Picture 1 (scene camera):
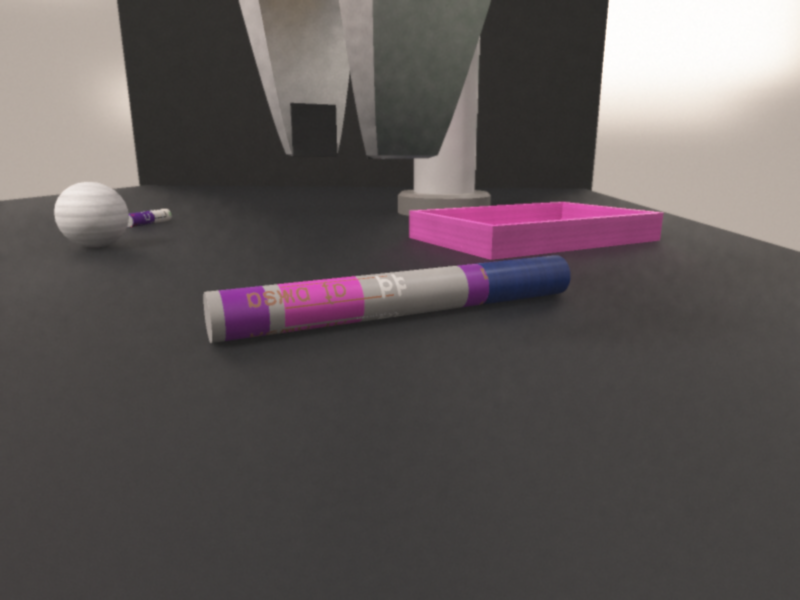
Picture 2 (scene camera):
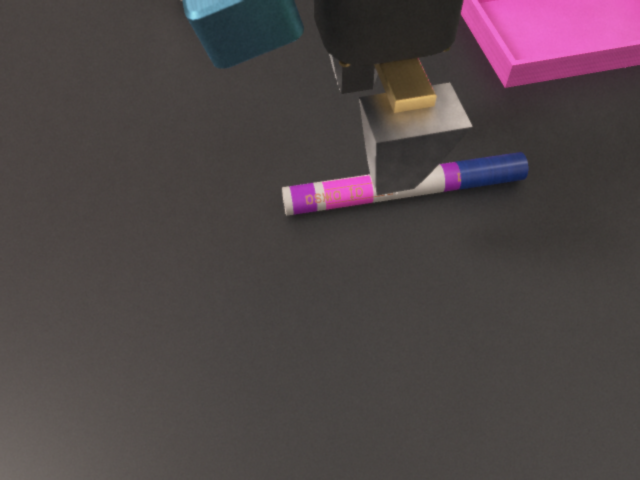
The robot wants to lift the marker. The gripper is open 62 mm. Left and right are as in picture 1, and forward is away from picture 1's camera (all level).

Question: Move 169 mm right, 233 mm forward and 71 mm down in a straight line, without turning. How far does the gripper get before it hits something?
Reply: About 223 mm
